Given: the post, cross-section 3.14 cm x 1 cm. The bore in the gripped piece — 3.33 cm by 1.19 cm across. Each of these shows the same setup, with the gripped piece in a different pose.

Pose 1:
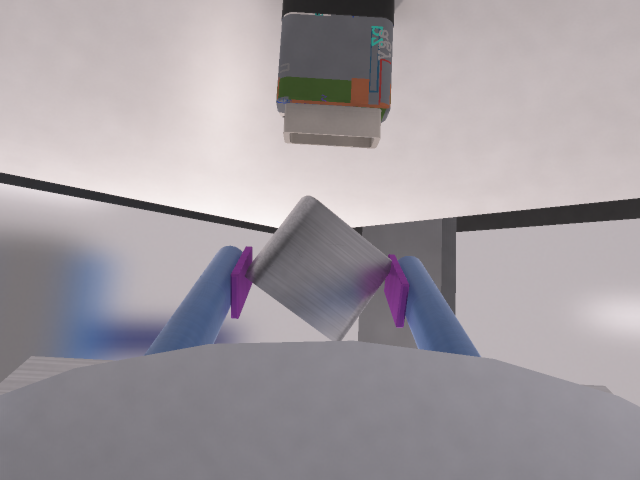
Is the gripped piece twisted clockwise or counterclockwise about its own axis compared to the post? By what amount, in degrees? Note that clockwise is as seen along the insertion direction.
16 deg clockwise
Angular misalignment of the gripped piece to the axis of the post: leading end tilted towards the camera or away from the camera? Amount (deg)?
3 deg away
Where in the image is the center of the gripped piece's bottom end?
(348, 231)

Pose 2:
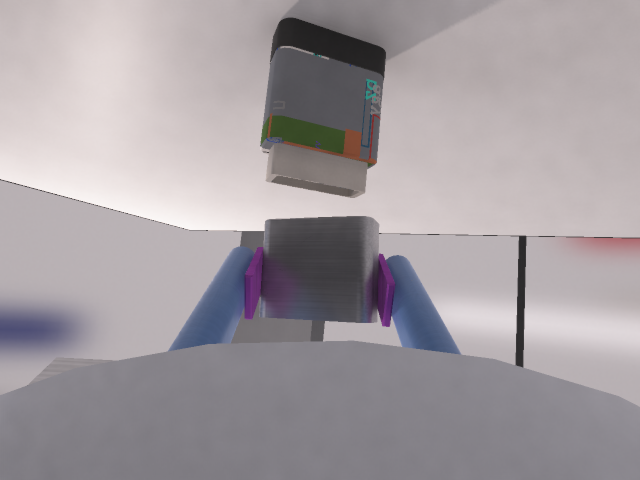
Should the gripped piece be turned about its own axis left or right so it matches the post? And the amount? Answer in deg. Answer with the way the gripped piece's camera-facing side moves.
40 deg right
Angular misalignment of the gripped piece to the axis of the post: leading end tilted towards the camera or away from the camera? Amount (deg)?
1 deg away
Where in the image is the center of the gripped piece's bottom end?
(321, 222)

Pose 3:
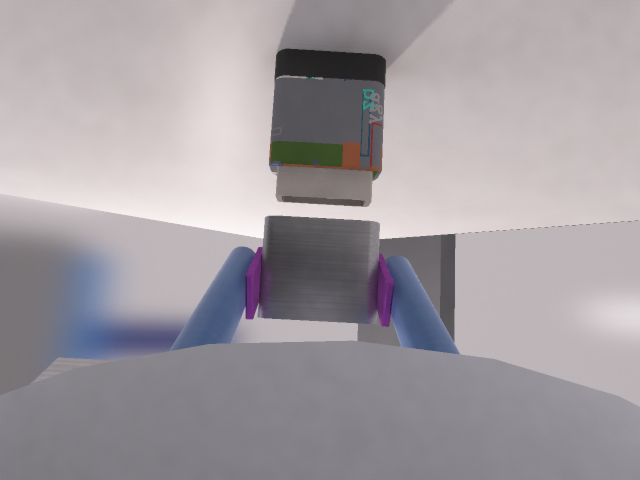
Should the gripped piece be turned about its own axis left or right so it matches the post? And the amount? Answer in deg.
0 deg
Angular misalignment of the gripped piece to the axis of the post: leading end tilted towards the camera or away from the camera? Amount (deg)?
0 deg
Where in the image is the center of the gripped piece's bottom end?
(322, 222)

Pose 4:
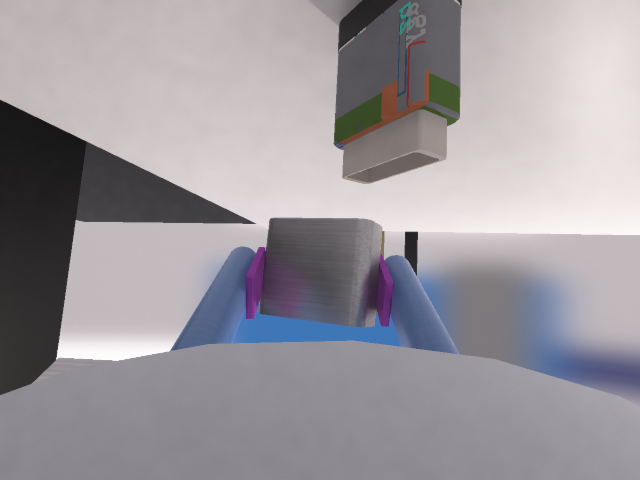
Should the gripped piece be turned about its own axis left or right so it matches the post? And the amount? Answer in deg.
31 deg left
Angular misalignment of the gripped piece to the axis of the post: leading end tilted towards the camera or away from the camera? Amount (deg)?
0 deg
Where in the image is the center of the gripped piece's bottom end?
(324, 222)

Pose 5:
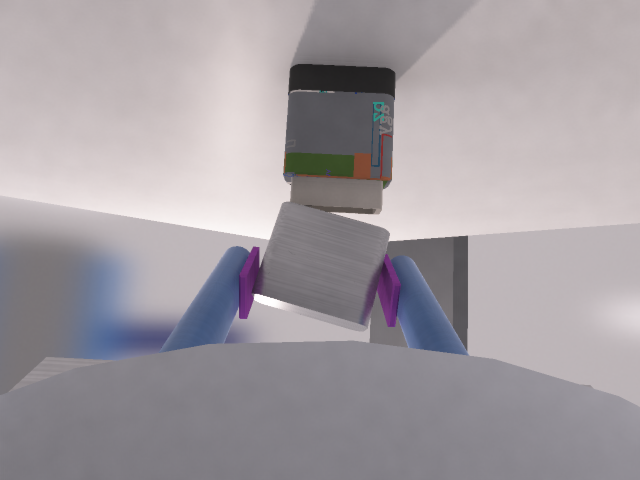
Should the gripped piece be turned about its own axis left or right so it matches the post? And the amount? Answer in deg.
2 deg left
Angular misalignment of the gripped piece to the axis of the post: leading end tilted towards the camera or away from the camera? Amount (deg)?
12 deg away
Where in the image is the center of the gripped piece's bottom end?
(334, 223)

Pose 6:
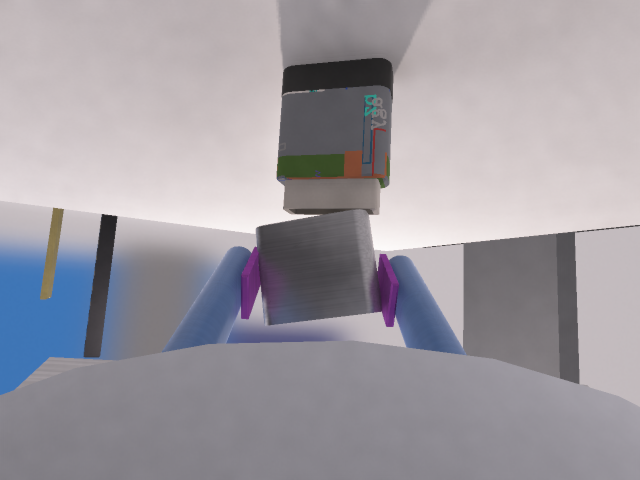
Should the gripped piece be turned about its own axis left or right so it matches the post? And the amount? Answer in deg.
1 deg left
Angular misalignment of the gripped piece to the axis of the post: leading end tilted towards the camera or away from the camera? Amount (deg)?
2 deg away
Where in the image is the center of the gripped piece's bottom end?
(312, 222)

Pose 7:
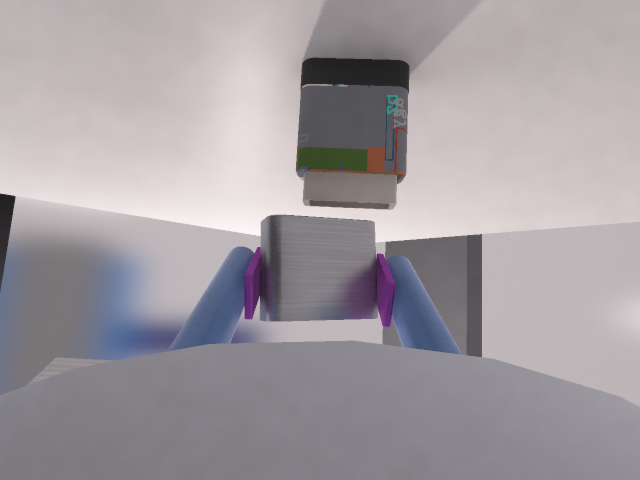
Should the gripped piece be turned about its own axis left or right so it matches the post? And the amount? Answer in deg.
23 deg left
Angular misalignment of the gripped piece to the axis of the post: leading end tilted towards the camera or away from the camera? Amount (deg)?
1 deg away
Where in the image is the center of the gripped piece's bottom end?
(318, 222)

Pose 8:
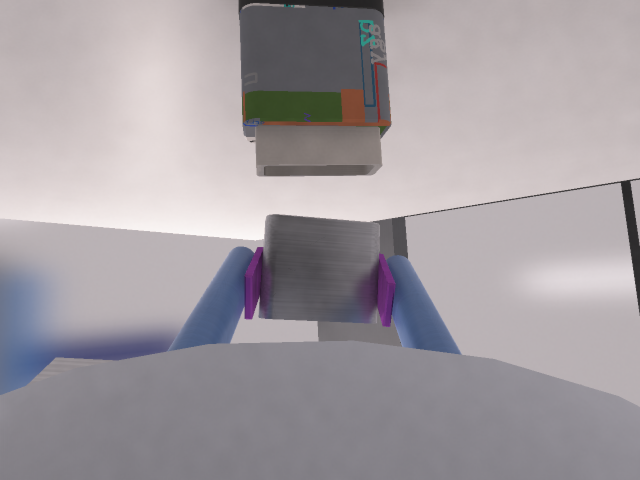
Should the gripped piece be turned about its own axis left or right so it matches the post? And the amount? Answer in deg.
2 deg left
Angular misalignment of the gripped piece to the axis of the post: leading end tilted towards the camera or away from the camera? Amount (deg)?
1 deg away
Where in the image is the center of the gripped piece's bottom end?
(322, 222)
